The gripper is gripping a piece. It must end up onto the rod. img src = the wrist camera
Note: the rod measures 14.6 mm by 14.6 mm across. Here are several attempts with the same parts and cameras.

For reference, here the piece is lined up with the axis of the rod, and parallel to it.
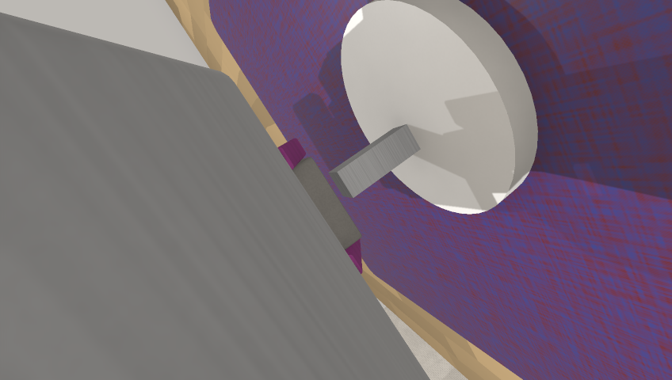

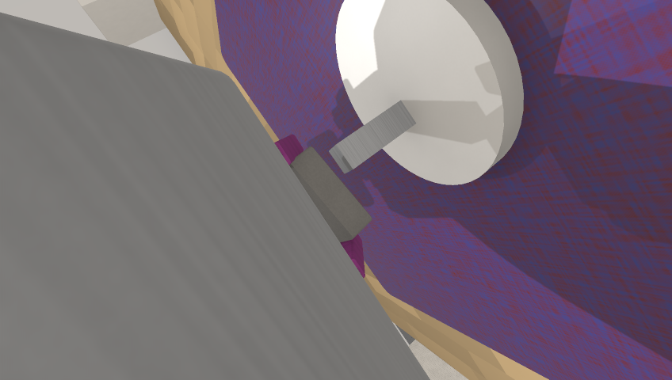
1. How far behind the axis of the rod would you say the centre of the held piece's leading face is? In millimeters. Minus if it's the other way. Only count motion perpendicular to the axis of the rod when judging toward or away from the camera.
-3

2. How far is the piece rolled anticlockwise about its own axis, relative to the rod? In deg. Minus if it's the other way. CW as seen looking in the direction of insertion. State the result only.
3
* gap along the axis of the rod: 16 mm

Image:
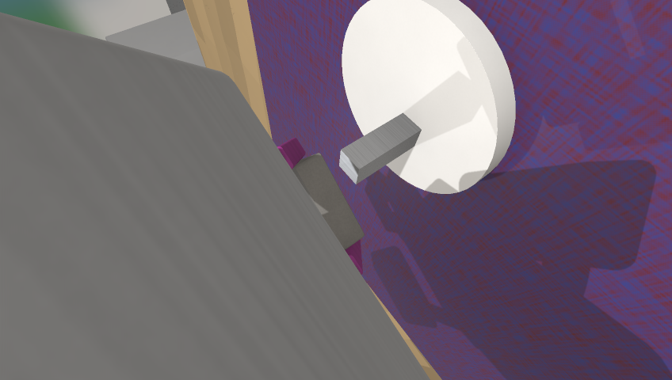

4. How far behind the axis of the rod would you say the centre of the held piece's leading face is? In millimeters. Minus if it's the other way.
-4

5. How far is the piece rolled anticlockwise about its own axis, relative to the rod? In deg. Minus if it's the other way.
-34
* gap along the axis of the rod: 19 mm

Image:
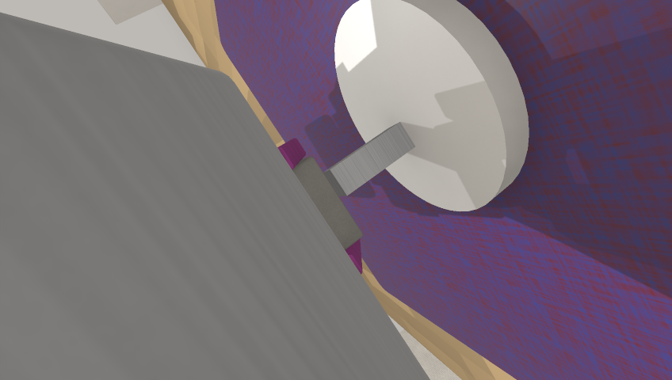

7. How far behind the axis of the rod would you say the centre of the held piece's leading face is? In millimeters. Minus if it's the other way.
0

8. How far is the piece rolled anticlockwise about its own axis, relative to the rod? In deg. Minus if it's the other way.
-5
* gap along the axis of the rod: 7 mm

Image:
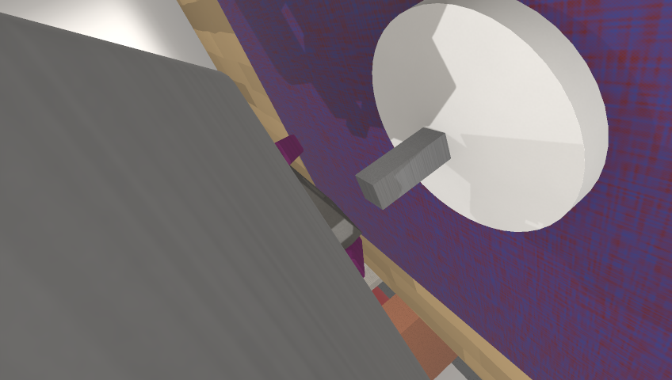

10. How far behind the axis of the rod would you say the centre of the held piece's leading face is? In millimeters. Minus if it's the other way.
10

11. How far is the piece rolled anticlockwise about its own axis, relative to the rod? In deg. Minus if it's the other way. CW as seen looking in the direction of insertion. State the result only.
6
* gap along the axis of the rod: 17 mm

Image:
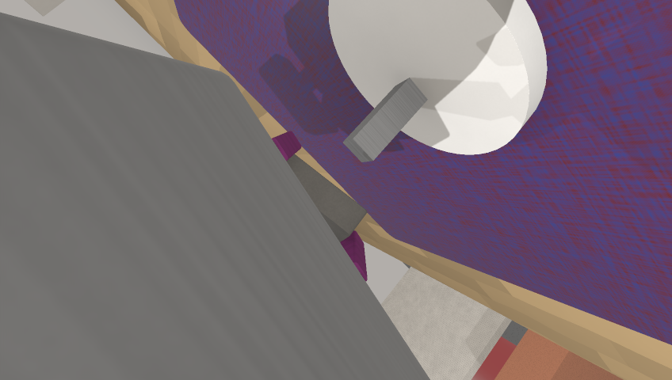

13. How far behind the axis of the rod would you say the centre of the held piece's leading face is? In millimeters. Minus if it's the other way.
0

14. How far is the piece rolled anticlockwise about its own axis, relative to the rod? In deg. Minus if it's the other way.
18
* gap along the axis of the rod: 26 mm

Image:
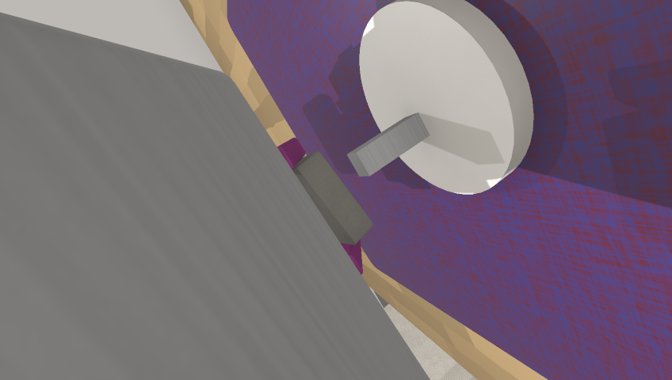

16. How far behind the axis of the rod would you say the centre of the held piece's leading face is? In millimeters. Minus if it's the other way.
-14

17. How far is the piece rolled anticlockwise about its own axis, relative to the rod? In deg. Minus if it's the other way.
0
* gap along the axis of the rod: 26 mm

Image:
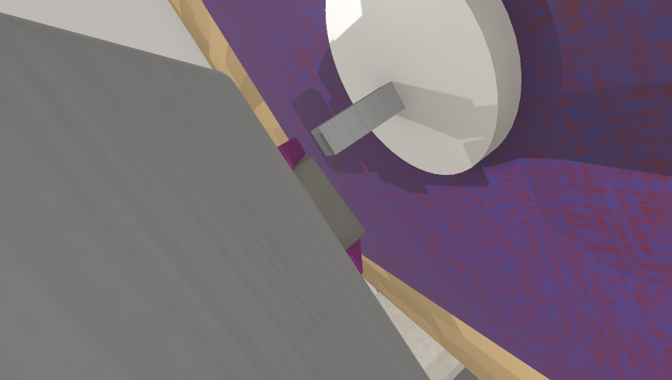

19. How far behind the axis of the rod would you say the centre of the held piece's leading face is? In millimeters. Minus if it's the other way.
3

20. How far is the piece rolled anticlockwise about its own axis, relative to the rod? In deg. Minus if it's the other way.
2
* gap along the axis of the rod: 13 mm
